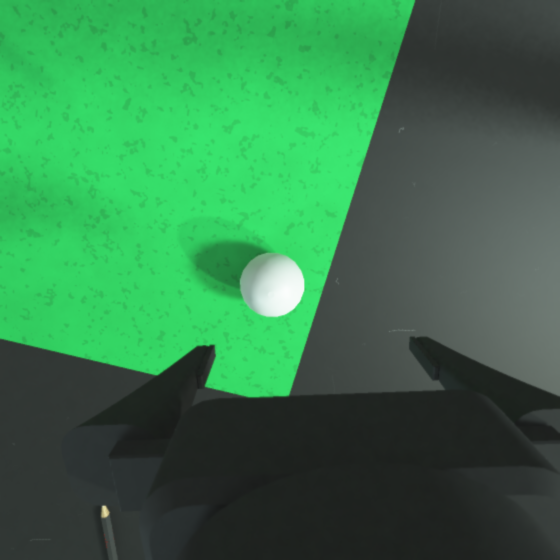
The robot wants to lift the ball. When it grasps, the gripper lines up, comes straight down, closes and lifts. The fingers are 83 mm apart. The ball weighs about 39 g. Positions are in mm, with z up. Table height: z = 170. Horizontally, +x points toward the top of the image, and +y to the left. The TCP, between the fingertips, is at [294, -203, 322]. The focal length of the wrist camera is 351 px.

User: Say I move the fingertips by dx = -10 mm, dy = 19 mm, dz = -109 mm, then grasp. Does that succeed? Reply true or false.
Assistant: false

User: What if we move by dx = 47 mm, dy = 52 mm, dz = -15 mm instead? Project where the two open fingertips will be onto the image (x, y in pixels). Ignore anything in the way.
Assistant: [96, 235] and [286, 227]

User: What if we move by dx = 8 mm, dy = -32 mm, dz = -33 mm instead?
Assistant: [287, 306] and [450, 300]

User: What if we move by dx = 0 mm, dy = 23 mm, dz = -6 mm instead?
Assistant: [166, 343] and [352, 336]
